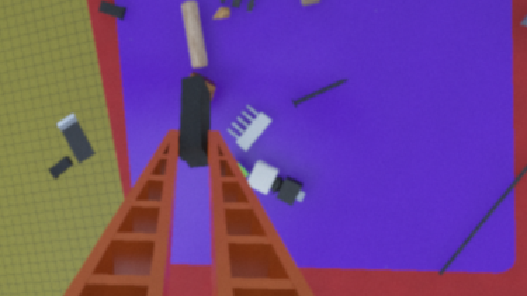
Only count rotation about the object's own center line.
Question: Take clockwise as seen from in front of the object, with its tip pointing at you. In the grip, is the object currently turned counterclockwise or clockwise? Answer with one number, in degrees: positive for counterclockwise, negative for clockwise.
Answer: -18
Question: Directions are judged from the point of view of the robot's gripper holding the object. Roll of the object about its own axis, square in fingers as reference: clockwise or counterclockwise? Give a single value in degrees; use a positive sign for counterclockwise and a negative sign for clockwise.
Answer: +18
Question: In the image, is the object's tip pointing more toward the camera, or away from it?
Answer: Away
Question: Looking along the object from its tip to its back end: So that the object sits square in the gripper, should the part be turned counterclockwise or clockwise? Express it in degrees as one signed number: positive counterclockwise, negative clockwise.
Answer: +18
